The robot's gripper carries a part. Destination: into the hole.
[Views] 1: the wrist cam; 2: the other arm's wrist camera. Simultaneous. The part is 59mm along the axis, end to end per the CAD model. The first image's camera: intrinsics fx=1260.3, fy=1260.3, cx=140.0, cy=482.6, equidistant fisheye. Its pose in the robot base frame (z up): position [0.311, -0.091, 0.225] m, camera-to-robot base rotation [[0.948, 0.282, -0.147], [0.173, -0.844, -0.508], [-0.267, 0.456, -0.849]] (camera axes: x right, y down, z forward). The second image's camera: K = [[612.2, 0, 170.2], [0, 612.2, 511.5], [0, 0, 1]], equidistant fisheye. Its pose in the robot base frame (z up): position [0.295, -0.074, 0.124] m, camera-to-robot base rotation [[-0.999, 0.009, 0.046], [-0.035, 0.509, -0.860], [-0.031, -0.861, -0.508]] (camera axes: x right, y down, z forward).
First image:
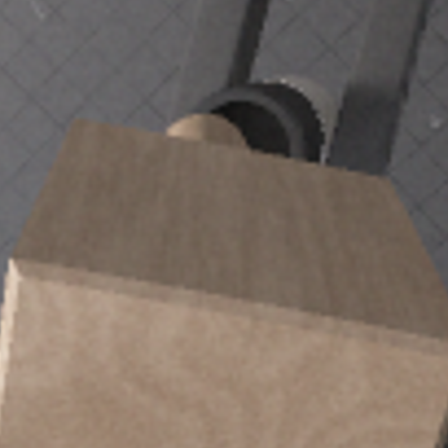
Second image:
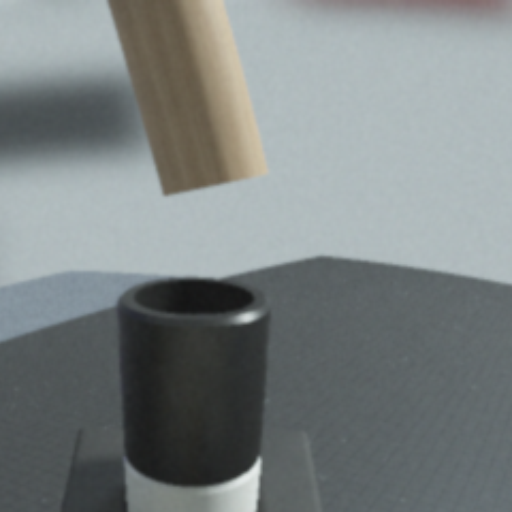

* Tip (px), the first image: (203, 157)
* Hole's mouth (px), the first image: (241, 149)
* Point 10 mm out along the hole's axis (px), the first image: (217, 160)
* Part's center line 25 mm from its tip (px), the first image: (203, 249)
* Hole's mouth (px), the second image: (193, 295)
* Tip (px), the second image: (215, 183)
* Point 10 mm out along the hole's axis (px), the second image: (194, 163)
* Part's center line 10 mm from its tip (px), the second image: (180, 53)
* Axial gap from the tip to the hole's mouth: 9 mm
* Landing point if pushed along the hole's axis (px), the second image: (213, 294)
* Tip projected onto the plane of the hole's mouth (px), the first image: (224, 148)
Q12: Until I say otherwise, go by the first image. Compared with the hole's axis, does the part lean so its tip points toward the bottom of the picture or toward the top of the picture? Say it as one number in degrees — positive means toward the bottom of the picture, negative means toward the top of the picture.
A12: -8
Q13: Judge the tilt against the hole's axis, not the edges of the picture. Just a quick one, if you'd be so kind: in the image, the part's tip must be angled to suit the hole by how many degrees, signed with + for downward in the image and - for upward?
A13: +8°
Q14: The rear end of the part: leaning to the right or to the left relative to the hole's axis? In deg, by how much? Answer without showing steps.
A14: 13° right
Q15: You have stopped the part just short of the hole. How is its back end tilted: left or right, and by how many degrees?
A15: Right, 13°
